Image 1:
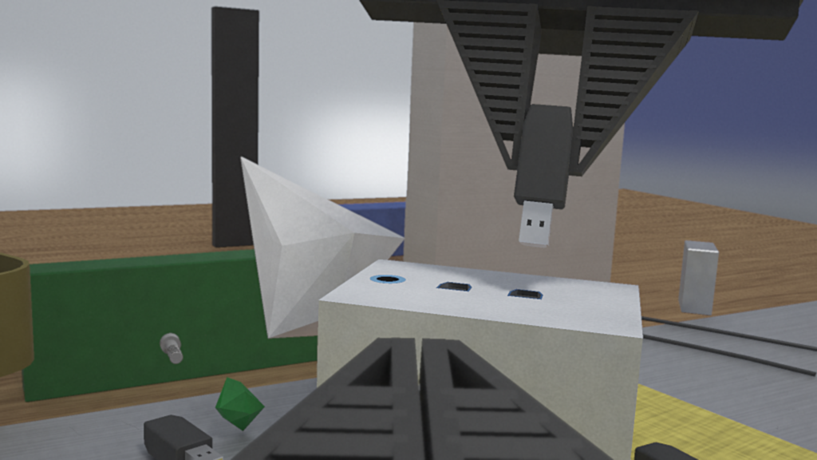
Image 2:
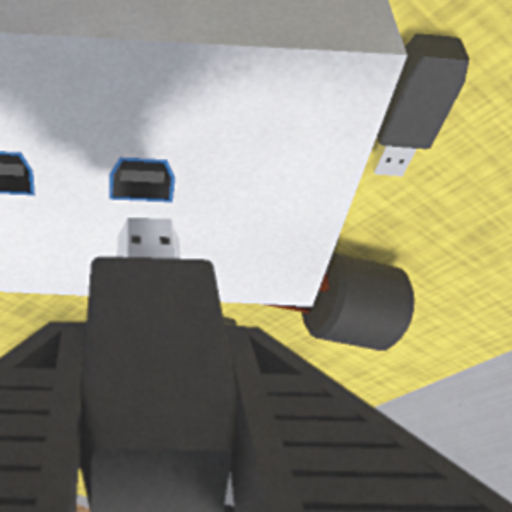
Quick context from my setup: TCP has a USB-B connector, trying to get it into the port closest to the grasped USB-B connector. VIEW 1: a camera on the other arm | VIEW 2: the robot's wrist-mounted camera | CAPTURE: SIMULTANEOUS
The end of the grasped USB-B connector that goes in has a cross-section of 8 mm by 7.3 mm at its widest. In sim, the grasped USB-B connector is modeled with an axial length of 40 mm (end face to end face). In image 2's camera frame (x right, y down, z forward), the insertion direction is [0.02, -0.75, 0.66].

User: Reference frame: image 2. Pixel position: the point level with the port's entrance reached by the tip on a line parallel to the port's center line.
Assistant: (149, 166)

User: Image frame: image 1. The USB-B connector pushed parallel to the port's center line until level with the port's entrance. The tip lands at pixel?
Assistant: (530, 291)

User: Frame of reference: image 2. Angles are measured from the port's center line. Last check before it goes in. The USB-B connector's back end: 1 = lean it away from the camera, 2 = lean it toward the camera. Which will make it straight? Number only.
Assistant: 1

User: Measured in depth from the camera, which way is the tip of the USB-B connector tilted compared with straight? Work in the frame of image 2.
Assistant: Away from the camera

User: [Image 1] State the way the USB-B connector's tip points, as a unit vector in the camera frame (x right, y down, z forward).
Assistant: [-0.15, 0.98, -0.13]

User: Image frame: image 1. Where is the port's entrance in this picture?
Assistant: (526, 293)

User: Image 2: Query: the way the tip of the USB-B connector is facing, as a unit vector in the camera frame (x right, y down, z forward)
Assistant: [-0.02, -0.50, 0.87]

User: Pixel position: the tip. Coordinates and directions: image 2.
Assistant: (147, 241)

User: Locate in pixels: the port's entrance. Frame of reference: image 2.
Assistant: (142, 180)

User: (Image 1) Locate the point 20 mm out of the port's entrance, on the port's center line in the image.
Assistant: (531, 224)

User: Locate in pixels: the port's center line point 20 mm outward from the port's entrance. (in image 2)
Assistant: (138, 292)

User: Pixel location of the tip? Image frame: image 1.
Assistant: (533, 245)

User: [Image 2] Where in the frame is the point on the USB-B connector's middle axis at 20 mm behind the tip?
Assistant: (152, 338)

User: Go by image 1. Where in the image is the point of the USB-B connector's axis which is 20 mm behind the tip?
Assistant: (542, 176)

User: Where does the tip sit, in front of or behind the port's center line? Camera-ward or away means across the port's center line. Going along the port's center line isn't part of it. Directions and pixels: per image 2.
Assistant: In front

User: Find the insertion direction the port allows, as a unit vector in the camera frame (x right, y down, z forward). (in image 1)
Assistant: [-0.04, 0.98, 0.18]

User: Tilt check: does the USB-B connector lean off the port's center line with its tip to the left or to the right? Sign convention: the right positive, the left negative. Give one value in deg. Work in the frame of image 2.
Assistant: -2

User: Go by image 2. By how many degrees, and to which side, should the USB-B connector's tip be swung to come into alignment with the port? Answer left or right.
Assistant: 2 degrees, right

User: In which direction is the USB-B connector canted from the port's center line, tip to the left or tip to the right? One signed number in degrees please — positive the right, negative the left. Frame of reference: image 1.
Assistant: -3

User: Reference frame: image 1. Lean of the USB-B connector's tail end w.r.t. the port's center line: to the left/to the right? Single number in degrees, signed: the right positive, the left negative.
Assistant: 3

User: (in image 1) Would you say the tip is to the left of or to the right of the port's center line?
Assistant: Right

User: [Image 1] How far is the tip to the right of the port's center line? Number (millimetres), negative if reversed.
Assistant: 1
